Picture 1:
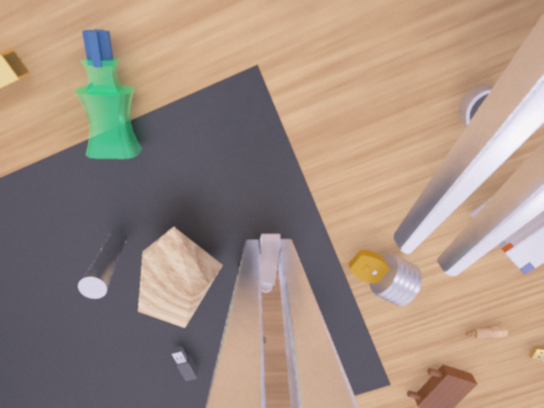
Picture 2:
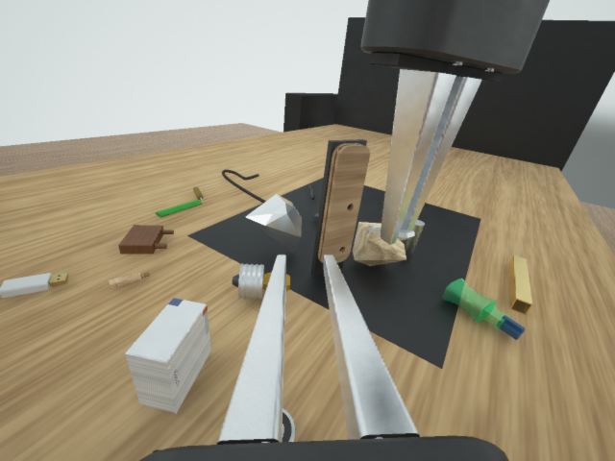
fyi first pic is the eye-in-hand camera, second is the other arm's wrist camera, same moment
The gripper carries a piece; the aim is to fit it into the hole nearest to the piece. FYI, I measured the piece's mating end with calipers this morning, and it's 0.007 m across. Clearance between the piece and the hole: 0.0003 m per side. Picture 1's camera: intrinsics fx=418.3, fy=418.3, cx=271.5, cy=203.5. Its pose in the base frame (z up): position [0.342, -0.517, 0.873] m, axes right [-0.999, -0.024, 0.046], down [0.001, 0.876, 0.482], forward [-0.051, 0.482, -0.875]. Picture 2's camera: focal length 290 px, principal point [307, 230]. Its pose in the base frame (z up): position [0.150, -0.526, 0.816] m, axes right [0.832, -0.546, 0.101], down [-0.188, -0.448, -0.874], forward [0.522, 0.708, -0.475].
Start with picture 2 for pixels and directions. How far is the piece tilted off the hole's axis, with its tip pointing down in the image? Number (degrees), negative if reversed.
18
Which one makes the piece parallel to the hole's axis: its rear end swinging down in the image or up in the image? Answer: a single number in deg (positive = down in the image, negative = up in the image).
18
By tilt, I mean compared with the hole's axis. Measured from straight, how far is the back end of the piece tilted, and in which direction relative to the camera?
13°, toward the camera
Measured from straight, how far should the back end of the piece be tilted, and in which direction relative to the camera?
13°, away from the camera
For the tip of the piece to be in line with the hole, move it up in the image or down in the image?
up
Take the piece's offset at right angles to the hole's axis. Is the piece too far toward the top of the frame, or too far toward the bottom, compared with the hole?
Too far toward the bottom
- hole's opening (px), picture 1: [260, 339]
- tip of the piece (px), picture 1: [265, 287]
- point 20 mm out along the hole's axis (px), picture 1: [260, 312]
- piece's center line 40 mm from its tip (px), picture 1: [270, 245]
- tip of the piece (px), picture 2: [368, 229]
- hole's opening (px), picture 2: [350, 207]
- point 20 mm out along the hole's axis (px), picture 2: [364, 215]
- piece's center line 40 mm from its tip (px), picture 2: [403, 233]
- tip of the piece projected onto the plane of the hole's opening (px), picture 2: [346, 215]
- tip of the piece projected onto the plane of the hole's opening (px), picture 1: [264, 328]
